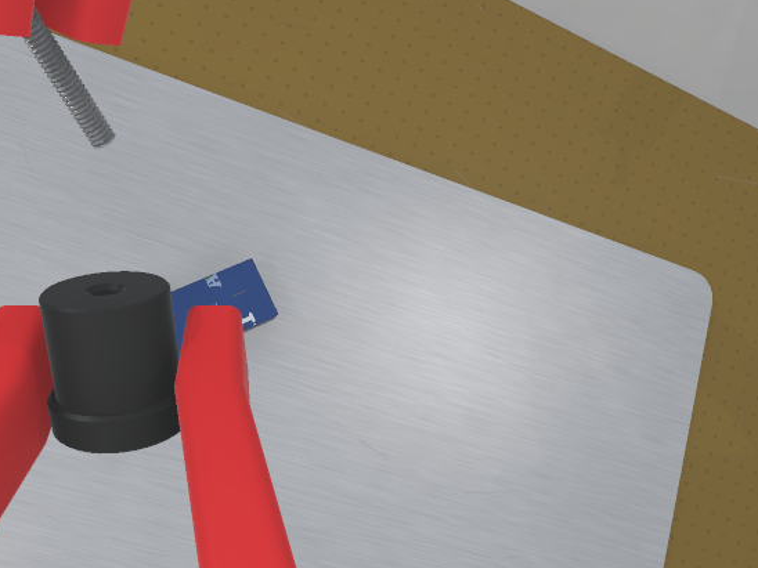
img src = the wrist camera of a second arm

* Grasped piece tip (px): x=104, y=141
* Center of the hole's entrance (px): x=105, y=289
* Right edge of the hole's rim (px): x=120, y=287
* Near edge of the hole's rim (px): x=105, y=293
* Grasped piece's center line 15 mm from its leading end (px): x=48, y=53
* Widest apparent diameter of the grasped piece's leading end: 25 px
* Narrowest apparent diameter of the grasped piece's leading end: 10 px
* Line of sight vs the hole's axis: 73.0°
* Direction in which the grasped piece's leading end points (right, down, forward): [0.33, 0.65, 0.69]
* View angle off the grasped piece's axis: 67.3°
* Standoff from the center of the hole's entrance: 22.6 mm
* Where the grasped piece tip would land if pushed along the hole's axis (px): x=123, y=282
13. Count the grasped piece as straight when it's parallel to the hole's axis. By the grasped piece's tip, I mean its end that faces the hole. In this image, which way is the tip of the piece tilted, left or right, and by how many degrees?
Right, 23.8 degrees
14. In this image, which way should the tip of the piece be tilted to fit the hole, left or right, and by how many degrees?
Left, 23.8 degrees
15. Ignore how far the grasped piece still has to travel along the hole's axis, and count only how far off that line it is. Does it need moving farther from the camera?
No.
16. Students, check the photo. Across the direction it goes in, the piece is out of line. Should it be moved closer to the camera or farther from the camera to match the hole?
Closer
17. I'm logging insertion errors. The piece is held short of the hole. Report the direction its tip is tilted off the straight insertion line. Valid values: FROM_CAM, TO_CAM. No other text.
FROM_CAM
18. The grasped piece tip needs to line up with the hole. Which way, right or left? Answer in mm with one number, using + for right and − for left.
-3.0
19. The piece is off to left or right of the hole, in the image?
Right
